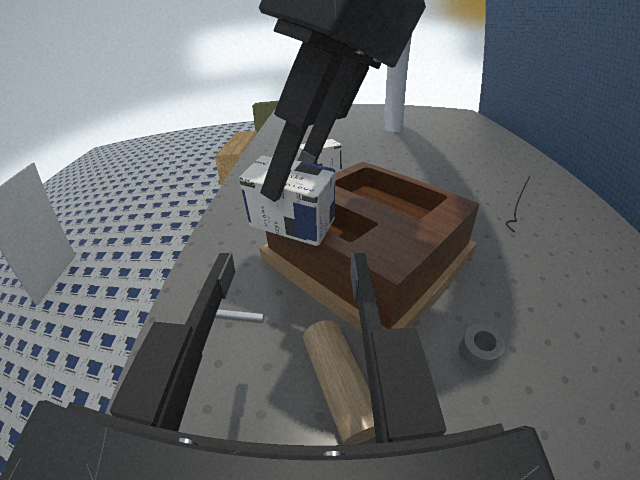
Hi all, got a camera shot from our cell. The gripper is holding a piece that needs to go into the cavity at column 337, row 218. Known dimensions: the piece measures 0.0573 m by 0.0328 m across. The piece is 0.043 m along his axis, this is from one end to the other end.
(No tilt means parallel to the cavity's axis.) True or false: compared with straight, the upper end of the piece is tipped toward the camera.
True
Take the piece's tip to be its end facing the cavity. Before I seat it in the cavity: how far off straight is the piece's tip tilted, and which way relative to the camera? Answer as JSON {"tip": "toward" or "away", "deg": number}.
{"tip": "away", "deg": 10}
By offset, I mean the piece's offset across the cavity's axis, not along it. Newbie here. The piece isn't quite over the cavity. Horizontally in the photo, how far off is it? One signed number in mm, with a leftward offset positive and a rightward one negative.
+34.7 mm
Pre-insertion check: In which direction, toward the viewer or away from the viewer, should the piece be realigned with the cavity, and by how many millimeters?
Away from the viewer, 9.5 mm
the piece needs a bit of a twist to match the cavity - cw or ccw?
cw
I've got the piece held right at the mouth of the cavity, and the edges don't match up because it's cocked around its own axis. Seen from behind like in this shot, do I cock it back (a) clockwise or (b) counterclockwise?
a
